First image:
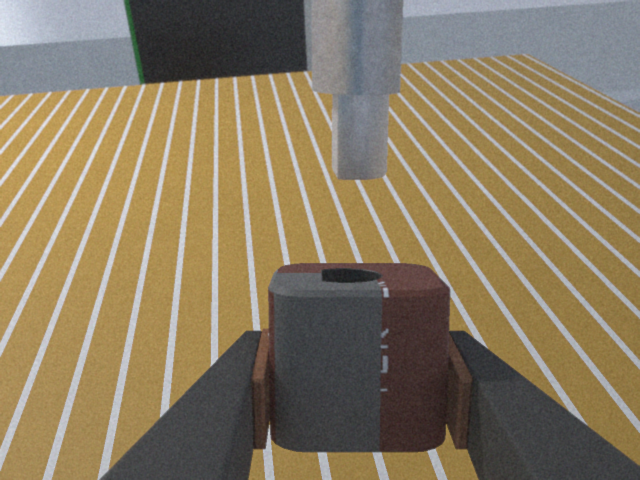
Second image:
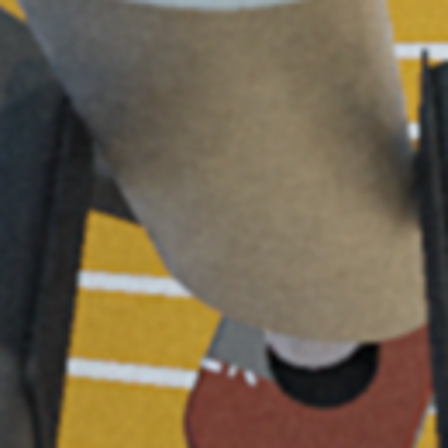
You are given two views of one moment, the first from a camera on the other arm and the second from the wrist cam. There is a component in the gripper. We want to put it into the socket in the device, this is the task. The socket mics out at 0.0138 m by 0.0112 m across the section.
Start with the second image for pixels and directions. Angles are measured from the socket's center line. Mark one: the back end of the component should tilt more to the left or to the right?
right
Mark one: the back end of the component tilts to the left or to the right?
left
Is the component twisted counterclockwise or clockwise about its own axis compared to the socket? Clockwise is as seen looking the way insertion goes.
counterclockwise
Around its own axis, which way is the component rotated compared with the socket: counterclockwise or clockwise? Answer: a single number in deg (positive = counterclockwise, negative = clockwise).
4
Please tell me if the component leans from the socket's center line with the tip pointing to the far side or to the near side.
near side
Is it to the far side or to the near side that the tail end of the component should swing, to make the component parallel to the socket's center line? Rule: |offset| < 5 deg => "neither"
neither
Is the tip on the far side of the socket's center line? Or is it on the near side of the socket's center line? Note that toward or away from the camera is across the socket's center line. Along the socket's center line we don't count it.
near side
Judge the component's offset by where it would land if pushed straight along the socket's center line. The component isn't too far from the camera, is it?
No, it isn't.
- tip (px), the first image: (353, 174)
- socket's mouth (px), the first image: (345, 275)
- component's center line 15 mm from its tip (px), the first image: (354, 89)
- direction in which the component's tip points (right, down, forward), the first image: [0.00, 0.96, 0.29]
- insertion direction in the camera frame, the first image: [0.00, 0.99, 0.15]
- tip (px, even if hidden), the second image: (315, 316)
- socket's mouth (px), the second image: (323, 353)
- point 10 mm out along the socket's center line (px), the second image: (324, 330)
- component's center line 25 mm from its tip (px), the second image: (283, 232)
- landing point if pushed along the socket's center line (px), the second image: (314, 361)
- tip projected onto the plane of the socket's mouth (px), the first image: (352, 275)
